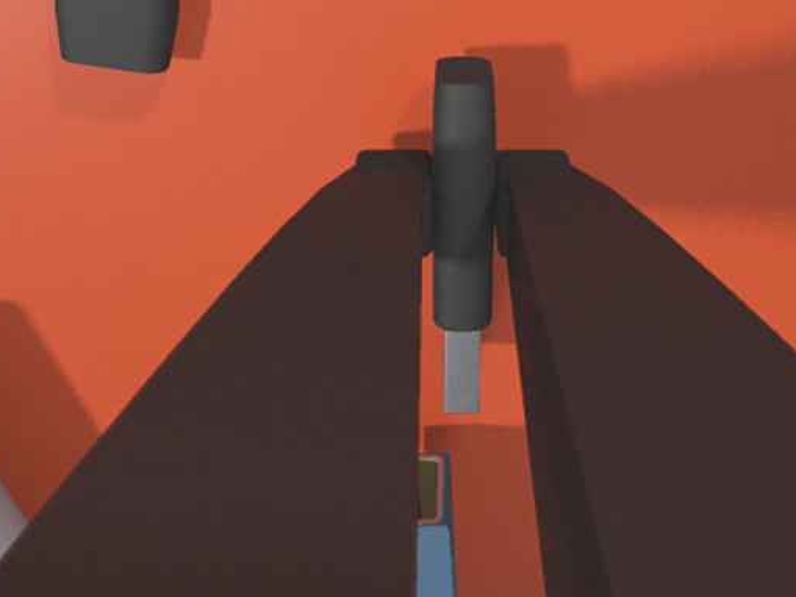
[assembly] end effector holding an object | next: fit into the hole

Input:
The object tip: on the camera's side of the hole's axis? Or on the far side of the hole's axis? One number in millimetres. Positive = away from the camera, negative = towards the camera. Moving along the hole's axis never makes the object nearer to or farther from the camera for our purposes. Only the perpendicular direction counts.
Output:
+2.3
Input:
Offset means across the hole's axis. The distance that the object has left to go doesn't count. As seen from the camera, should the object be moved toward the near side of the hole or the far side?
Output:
near
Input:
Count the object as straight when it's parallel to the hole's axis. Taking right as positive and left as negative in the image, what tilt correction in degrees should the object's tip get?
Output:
3°
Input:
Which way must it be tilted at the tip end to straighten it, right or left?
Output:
right
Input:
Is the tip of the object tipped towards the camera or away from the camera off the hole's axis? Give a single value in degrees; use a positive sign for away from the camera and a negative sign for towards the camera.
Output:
-3
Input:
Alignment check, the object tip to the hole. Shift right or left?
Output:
Left
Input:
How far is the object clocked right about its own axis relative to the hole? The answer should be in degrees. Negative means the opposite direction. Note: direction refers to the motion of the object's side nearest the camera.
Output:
+1
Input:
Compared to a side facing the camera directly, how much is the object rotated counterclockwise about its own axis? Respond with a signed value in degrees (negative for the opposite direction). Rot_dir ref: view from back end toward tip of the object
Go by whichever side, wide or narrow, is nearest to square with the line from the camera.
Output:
+2
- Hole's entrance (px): (418, 488)
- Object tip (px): (460, 389)
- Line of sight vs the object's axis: 59°
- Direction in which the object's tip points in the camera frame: [0.00, 0.93, 0.37]
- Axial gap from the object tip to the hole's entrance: 13.7 mm
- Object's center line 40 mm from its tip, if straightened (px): (446, 98)
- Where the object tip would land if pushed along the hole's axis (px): (464, 474)
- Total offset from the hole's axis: 6.8 mm
